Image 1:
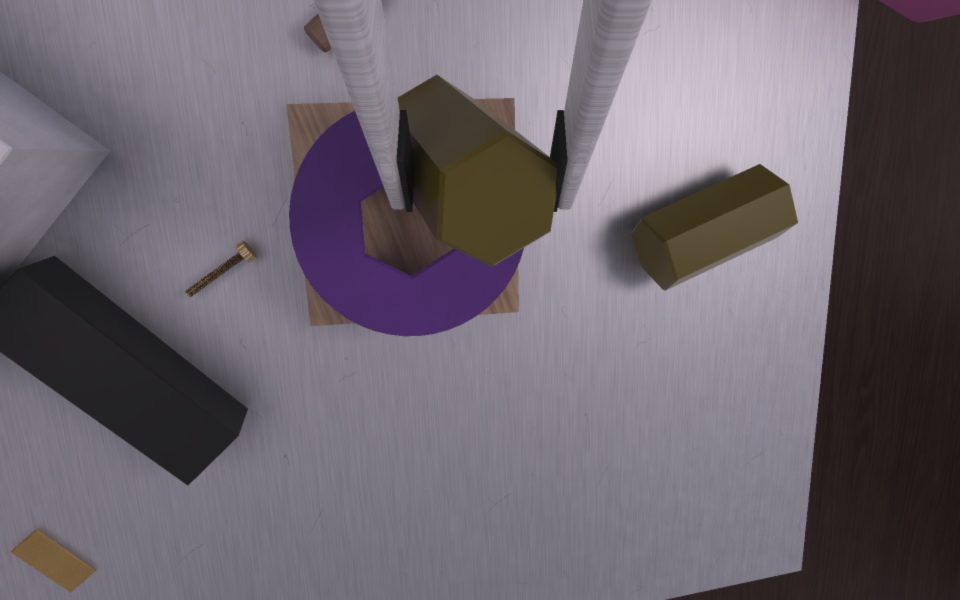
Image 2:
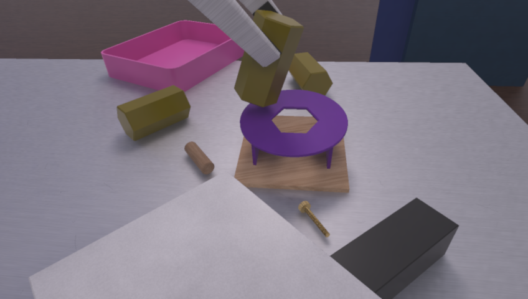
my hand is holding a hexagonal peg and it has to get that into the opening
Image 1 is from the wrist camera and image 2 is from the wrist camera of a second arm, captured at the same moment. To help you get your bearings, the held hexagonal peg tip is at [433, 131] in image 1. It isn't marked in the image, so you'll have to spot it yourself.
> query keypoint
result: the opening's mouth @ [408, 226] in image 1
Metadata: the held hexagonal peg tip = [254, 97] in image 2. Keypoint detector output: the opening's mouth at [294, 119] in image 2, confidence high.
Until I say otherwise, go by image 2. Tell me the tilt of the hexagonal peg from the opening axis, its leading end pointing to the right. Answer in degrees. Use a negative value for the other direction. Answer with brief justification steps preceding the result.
Leading end at [254, 97]
50 mm back along its center line: [272, 42]
If it were straight, that would be at [251, 43]
The difference has a component of 20.8 px to the right
At about 1.24 px/mm, that's 20.8 / 1.24 = 16.8 mm
Its back end leans asin(16.8 / 50) = 20° that way, so its leading end points to the left
Answer: -20
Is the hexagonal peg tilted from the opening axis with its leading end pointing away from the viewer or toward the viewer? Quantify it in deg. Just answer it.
Toward, 10°
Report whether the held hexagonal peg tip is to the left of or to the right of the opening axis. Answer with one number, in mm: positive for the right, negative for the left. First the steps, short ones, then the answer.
Leading end at [254, 97], opening at [294, 119]
Gap along the axis ≈ 14.8 mm
Pushed straight in, it lands at [255, 110]
Its miss has a component of 38.4 px to the left
Scale that way ≈ 1.1 px/mm
Offset = 38.4 / 1.1 = 34.9 mm
Answer: -34.9
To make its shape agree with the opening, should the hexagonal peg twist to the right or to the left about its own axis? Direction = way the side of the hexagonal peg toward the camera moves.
Right
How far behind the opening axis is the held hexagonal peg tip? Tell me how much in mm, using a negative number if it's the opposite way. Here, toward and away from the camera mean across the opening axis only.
+14.8
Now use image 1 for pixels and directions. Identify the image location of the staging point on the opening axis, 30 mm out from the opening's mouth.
[409, 235]
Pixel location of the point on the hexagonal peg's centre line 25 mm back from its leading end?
[453, 152]
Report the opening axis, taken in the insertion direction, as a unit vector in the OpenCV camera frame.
[-0.13, -0.23, 0.96]
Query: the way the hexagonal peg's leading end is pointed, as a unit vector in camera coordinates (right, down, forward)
[-0.33, -0.51, 0.79]
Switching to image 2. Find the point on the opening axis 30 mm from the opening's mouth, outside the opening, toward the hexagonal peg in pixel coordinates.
[295, 90]
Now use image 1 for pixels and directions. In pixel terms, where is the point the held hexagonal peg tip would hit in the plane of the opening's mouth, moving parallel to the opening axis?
[431, 132]
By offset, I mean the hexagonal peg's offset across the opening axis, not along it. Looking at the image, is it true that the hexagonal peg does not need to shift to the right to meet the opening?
Yes
